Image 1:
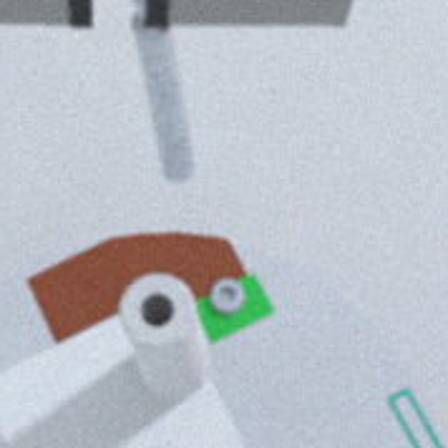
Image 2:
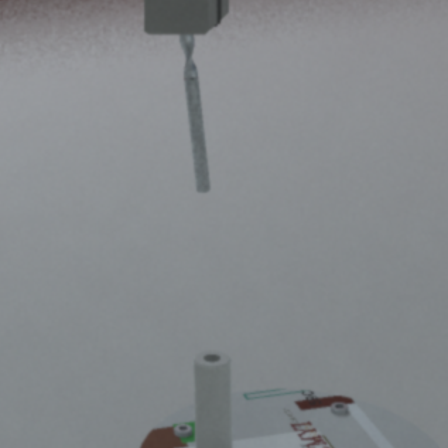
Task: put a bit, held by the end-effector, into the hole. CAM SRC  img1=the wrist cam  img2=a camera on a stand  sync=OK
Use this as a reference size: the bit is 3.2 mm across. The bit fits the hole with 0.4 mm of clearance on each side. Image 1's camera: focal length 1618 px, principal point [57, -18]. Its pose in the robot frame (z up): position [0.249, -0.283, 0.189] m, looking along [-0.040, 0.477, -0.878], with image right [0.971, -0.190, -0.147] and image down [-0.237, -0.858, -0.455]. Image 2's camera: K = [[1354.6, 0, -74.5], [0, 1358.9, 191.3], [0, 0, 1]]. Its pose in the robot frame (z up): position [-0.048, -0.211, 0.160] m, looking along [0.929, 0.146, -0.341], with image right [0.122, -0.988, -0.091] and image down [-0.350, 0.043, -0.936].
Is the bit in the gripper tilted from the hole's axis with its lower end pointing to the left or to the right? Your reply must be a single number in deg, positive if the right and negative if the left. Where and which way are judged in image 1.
-1
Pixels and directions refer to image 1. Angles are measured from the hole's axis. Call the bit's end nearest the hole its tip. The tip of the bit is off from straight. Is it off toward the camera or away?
toward
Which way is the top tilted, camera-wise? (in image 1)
Away from the camera.
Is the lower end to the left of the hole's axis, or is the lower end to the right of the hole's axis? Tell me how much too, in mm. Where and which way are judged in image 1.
right, 6.1 mm
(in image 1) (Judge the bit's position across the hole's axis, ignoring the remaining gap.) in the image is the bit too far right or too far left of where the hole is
too far right
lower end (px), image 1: [178, 169]
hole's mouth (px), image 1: [157, 310]
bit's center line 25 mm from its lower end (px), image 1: [153, 33]
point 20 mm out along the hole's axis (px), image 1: [138, 256]
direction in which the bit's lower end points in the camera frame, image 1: [0.14, 0.53, 0.84]
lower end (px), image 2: [203, 191]
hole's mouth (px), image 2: [211, 358]
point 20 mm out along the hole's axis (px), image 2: [210, 280]
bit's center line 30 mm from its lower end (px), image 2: [189, 64]
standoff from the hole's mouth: 39.7 mm
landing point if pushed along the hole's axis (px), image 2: [207, 346]
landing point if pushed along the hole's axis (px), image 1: [207, 292]
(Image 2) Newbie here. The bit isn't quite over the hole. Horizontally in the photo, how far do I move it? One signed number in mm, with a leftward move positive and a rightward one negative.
-1.0 mm
